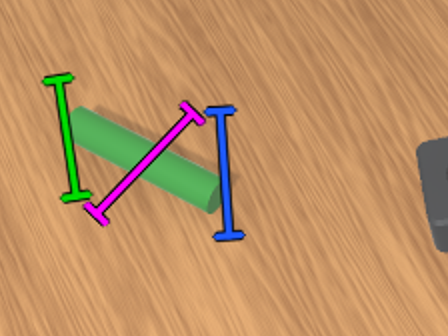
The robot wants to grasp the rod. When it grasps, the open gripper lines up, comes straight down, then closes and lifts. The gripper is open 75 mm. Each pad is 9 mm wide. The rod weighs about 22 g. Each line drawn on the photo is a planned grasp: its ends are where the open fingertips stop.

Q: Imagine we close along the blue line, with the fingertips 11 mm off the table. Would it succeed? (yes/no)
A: no
